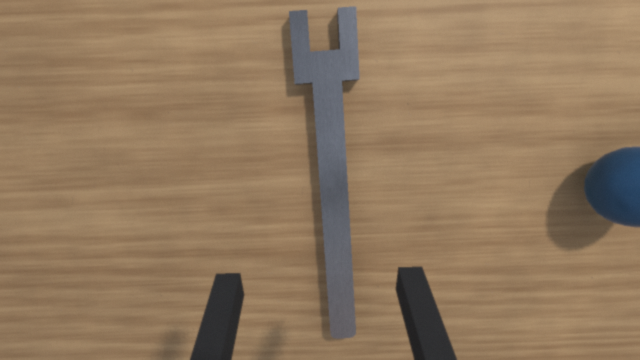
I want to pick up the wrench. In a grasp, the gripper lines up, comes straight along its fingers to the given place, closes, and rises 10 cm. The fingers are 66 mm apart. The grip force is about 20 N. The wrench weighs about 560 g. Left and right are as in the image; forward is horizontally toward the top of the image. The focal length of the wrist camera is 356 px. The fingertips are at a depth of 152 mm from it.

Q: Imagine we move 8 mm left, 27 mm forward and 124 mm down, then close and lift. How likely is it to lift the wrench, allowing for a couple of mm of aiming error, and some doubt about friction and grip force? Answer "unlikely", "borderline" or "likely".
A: likely

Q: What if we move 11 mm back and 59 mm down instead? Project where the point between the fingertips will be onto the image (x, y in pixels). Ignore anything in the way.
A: [318, 251]

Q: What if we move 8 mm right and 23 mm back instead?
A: [337, 329]

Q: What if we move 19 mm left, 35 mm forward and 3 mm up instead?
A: [271, 204]

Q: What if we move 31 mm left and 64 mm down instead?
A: [267, 231]
